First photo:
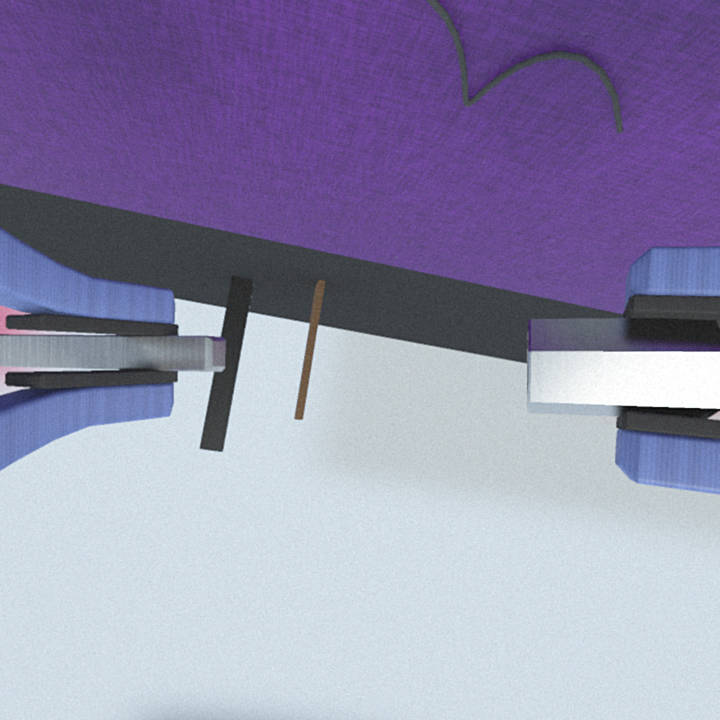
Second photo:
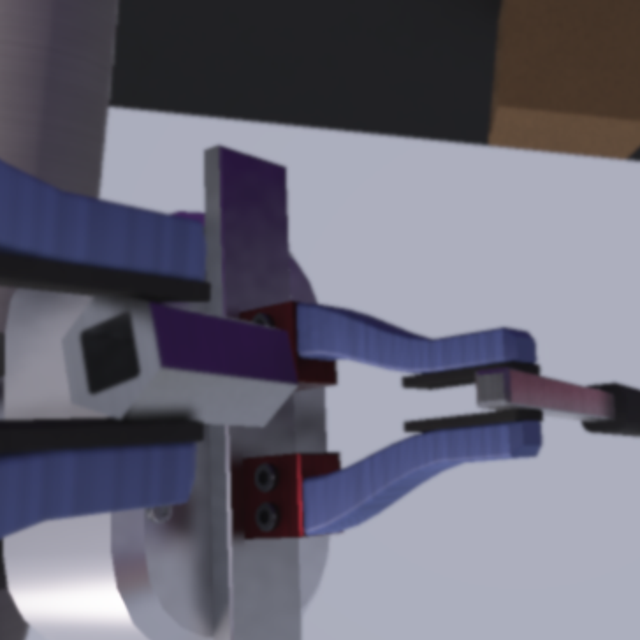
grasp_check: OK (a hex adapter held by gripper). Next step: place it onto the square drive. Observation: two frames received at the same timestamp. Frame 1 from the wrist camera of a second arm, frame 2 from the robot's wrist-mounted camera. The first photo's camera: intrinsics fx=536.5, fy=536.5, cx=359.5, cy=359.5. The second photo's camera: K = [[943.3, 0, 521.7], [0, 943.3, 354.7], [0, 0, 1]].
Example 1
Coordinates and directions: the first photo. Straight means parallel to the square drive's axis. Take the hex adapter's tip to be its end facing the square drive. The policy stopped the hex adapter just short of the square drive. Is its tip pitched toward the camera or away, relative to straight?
Its tip is pitched away from the camera.
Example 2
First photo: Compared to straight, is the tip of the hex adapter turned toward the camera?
No
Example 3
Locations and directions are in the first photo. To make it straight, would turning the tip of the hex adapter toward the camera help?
Yes
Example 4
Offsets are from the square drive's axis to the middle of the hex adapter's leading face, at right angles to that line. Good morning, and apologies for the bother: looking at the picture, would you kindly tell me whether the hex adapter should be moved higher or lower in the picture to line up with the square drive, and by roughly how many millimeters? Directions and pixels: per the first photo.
Higher, by 1.2 mm
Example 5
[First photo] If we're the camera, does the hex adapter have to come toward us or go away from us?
away from us
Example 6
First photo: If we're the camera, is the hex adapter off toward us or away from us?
toward us
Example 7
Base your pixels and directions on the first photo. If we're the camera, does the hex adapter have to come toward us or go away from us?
away from us
